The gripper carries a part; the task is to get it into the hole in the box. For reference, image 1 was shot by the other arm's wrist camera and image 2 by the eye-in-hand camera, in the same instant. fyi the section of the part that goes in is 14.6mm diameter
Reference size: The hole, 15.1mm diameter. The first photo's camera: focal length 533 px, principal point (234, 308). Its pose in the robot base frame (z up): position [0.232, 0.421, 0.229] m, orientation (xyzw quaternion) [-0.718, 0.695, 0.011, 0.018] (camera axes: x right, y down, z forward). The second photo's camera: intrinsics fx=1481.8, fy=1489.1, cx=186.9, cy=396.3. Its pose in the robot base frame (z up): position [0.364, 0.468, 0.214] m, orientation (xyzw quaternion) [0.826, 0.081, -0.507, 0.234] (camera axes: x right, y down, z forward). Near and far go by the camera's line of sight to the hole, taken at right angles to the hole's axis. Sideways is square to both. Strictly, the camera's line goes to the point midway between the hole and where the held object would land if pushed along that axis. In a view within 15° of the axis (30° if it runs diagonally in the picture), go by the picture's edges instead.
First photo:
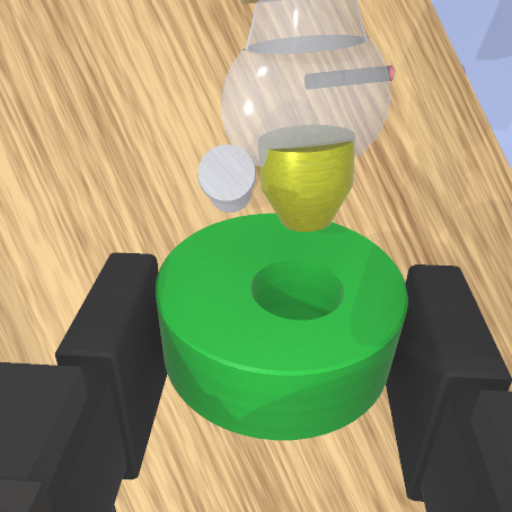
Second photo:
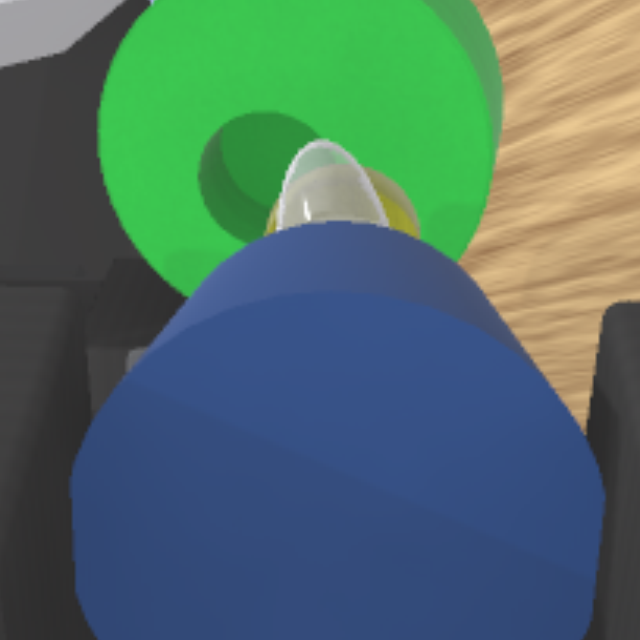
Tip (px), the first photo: (306, 221)
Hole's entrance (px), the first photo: (297, 288)
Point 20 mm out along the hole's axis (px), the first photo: (308, 176)
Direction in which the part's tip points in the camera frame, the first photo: [0.08, 0.83, 0.55]
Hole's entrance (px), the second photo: (268, 181)
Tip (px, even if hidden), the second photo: (343, 219)
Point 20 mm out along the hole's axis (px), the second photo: (225, 258)
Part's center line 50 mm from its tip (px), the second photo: (335, 433)
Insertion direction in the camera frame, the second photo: [0.24, -0.48, 0.84]
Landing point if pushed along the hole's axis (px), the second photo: (354, 193)
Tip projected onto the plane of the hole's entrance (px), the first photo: (303, 255)
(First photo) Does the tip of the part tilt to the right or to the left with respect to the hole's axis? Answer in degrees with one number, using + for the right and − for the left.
6
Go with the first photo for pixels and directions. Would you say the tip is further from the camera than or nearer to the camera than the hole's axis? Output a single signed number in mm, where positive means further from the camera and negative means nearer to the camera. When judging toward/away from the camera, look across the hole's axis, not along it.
9
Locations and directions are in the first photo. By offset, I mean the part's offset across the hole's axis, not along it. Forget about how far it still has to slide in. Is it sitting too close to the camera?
No
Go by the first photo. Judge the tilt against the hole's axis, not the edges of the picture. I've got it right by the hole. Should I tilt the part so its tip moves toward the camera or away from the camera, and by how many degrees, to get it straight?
Tip away from the camera, 8°
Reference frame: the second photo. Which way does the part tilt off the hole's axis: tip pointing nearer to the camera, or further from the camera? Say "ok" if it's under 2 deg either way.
Further
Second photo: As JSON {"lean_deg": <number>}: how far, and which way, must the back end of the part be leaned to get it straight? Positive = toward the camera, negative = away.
{"lean_deg": -8}
